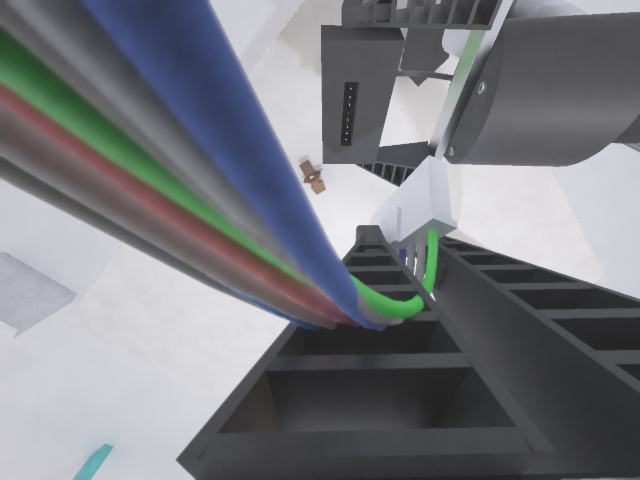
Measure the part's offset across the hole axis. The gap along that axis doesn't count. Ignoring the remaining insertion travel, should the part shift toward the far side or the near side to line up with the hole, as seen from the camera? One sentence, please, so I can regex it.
It should shift toward the far side.
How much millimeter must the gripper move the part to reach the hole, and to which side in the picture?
17 mm to the left
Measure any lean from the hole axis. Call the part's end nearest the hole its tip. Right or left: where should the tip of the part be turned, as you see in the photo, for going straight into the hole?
left
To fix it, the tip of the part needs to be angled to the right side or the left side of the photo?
It needs to be angled to the left side.
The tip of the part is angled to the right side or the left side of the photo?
It is angled to the right side.
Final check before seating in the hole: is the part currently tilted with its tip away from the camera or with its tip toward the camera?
It is tilted with its tip 4.3° away from the camera.
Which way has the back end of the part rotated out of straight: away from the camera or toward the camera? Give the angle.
Toward the camera, 4.3°
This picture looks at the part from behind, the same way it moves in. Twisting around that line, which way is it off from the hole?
Clockwise.
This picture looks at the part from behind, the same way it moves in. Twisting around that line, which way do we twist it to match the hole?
Counterclockwise.
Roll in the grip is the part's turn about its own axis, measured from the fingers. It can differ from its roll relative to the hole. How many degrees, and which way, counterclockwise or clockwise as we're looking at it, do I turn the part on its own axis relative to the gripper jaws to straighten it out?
18.1 degrees counterclockwise
